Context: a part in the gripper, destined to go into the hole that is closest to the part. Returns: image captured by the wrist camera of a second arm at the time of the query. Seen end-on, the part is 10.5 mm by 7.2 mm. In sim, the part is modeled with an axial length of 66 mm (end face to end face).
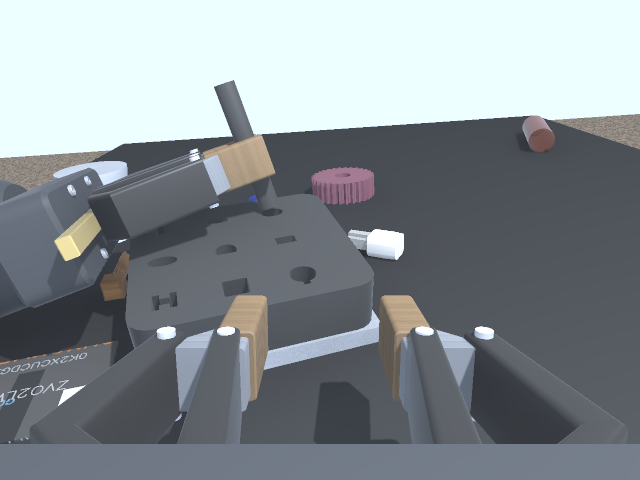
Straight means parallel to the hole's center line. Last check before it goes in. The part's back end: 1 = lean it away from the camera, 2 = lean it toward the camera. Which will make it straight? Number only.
2
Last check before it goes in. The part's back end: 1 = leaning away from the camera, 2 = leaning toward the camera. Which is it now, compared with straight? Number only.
1
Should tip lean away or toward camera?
away
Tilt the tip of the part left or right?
Left
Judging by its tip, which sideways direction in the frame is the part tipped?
Right
